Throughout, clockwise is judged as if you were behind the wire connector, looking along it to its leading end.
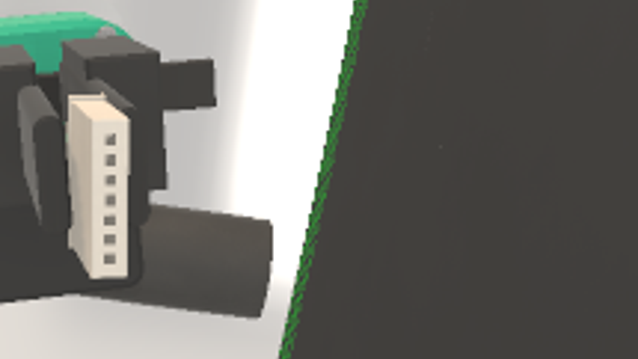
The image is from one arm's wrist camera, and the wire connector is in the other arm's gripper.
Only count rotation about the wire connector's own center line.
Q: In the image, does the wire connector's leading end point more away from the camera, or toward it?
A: toward

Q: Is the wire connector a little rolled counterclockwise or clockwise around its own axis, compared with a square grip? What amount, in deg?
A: counterclockwise, 5 degrees

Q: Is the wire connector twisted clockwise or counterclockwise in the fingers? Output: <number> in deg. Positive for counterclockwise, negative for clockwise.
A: 5
